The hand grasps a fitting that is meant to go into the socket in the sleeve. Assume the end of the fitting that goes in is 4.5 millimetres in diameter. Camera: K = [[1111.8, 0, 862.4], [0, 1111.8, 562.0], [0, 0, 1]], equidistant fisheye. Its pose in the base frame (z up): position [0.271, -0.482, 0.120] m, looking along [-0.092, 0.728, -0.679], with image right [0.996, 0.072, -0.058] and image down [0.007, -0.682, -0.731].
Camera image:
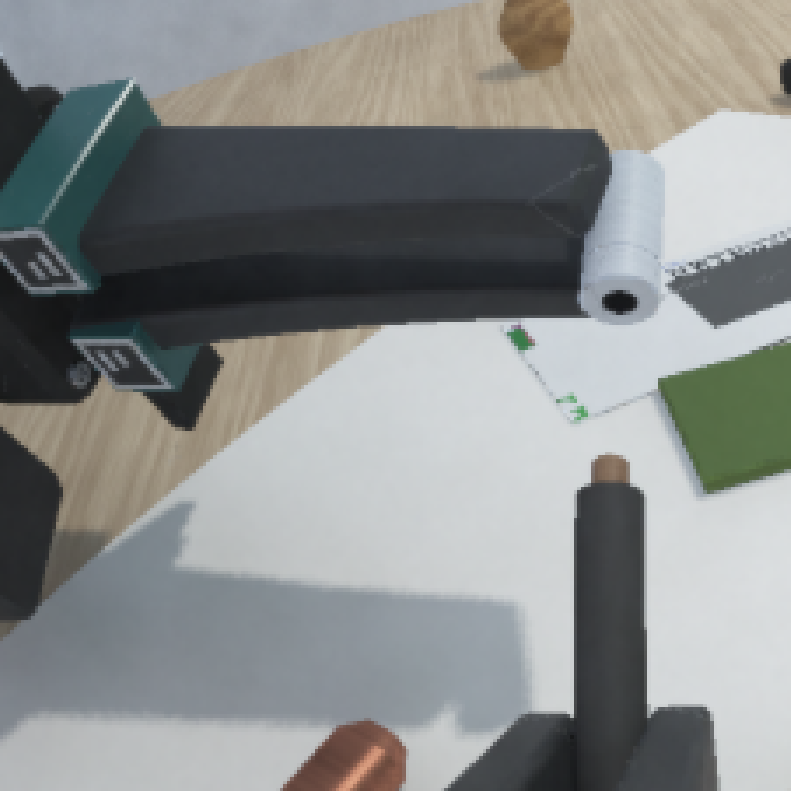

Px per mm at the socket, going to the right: 7.5
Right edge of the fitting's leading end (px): (629, 462)
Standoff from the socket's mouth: 25.5 mm

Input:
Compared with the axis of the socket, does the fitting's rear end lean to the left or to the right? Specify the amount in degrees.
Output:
1° right
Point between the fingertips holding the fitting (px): (621, 772)
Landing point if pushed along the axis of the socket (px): (618, 296)
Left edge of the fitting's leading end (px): (591, 462)

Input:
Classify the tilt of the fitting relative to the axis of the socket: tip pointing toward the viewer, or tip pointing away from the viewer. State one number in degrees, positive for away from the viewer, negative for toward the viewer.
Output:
-2

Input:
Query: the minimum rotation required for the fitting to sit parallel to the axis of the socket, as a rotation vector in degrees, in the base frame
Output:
[-2, 0, -1]

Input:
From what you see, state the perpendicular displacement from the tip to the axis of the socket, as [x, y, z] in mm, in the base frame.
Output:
[-0.2, 0.5, -1.2]
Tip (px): (610, 462)

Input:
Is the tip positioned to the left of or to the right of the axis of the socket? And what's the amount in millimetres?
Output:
0.2 mm left
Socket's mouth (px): (620, 302)
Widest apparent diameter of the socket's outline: 37 px
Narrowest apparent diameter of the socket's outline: 23 px

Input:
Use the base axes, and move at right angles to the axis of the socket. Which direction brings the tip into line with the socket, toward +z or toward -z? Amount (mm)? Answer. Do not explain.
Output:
1.2 mm -z
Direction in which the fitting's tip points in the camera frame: [-0.09, -0.92, 0.39]
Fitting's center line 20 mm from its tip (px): (609, 619)
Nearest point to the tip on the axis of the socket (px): (612, 467)
